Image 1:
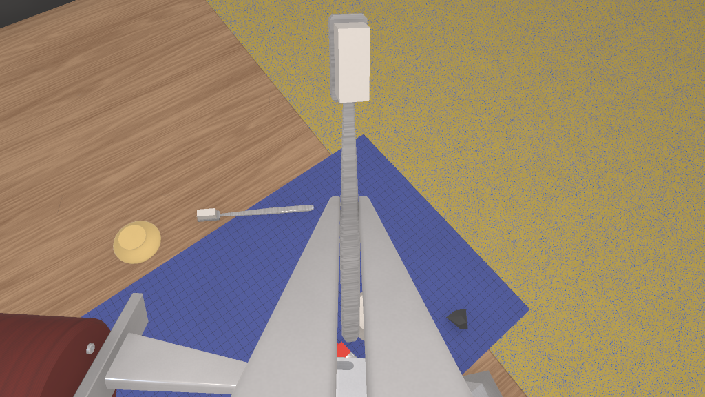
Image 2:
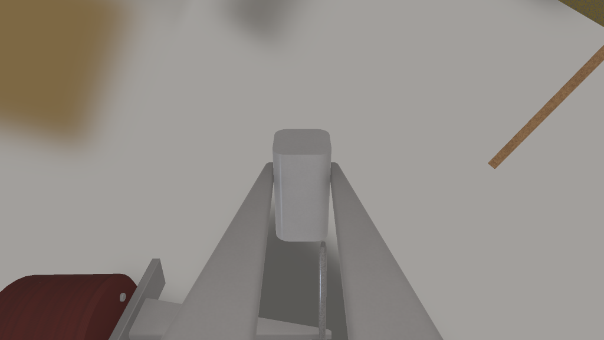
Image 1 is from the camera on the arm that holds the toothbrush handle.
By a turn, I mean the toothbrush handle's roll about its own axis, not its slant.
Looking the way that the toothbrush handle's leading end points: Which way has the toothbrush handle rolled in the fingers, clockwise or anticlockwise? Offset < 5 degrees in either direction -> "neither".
anticlockwise
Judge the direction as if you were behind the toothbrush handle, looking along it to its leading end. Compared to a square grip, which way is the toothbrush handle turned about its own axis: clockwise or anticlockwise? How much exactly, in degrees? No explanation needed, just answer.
anticlockwise, 9 degrees
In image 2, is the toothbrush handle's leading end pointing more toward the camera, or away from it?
toward
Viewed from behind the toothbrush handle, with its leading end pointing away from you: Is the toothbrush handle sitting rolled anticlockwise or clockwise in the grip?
anticlockwise
